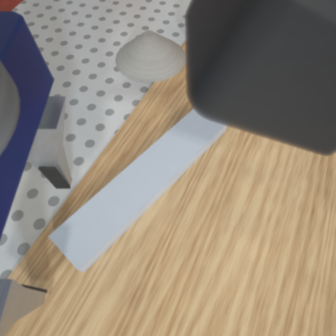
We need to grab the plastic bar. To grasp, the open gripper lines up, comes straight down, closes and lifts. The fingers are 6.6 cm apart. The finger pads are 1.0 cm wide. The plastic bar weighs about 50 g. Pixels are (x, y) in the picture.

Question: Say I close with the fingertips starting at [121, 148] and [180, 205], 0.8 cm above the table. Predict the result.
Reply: It's held firmly, and lifts cleanly.
